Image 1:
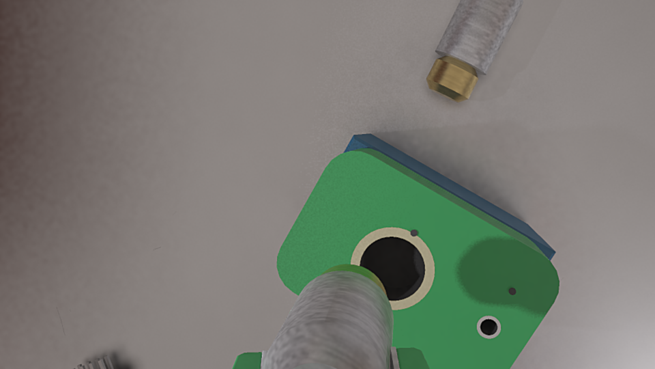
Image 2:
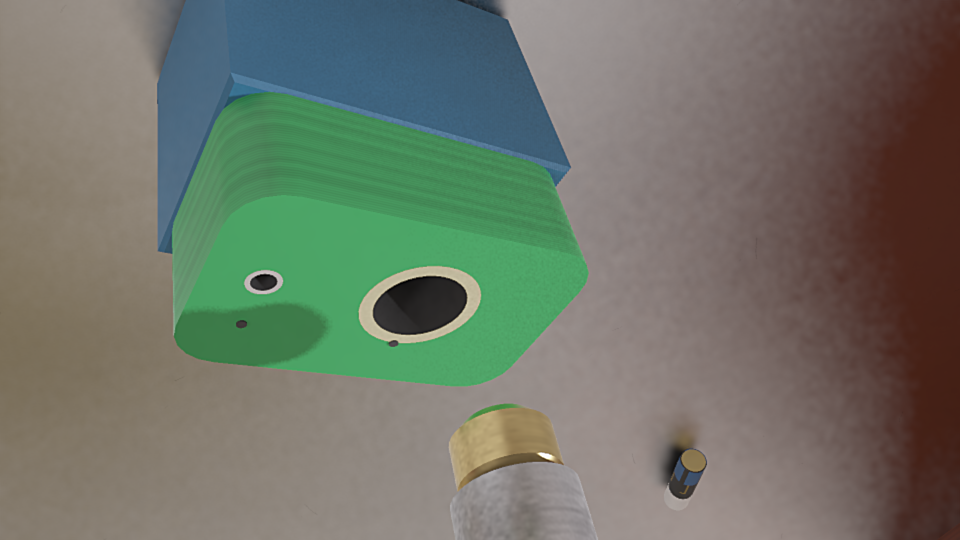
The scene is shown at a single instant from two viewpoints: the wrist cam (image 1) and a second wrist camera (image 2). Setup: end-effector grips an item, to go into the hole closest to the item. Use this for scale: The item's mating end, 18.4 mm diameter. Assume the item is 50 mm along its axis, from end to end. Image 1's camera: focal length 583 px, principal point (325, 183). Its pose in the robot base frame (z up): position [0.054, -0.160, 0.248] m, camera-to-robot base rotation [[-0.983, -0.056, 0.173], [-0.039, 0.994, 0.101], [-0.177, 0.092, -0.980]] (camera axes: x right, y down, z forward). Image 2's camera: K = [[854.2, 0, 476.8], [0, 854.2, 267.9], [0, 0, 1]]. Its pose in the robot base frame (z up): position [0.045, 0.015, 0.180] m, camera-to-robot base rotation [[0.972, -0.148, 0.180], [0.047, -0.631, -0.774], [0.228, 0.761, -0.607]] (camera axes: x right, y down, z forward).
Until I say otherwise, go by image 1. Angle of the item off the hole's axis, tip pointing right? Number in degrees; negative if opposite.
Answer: -2
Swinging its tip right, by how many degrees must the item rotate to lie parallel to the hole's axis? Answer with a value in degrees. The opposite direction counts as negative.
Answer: 2
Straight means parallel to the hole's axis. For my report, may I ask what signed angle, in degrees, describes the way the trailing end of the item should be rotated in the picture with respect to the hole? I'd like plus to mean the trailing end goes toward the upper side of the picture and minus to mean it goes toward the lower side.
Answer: +3°
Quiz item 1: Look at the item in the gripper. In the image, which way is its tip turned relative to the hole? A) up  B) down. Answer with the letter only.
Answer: A
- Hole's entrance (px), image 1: (392, 268)
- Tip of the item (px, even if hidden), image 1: (349, 297)
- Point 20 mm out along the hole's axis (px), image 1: (386, 287)
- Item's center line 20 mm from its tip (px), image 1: (340, 330)
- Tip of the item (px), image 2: (497, 424)
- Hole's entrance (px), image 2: (420, 306)
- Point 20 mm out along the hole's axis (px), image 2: (441, 393)
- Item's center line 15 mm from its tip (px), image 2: (516, 502)
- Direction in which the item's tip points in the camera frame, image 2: [-0.19, -0.73, 0.65]
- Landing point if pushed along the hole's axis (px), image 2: (462, 297)
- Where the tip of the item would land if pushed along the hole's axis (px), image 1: (363, 269)
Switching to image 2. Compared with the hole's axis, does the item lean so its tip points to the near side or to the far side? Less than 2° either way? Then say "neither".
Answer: Far side
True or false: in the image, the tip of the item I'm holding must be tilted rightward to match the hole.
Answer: False
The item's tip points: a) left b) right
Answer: b
